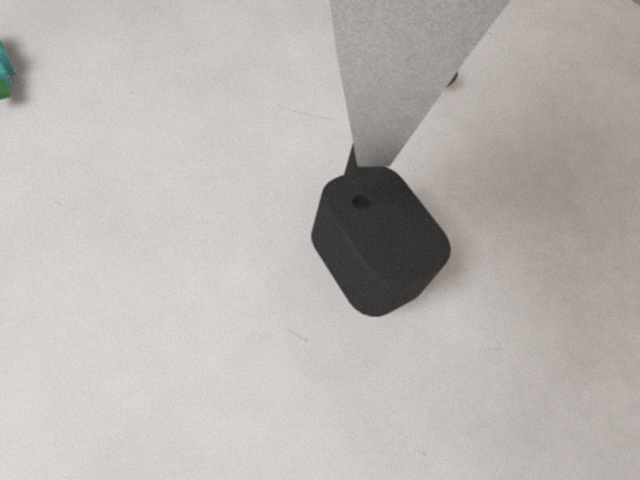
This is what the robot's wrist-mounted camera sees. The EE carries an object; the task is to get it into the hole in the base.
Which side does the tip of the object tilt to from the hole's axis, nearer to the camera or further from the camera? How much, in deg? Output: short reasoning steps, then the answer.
If it were straight, the object would be seen about 40° from end-on
It's seen about 31° from end-on
Its upper end leans 40 - 31 = 9° nearer to the camera, so its tip points further from the camera
Final answer: further, 9°
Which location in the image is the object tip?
(359, 177)
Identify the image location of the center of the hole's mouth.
(361, 201)
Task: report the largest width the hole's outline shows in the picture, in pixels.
18 px
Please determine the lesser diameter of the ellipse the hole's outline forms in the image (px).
14 px
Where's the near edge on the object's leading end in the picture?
(356, 185)
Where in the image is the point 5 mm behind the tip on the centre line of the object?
(361, 170)
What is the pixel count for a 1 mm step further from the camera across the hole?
2.0
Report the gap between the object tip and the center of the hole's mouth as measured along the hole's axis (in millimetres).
15.2 mm
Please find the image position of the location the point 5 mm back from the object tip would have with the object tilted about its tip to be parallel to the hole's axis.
(362, 169)
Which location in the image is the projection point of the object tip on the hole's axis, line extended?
(370, 178)
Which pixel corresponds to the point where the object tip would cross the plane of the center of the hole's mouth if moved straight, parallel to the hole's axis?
(350, 201)
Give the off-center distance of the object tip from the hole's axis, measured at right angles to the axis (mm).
4.3 mm
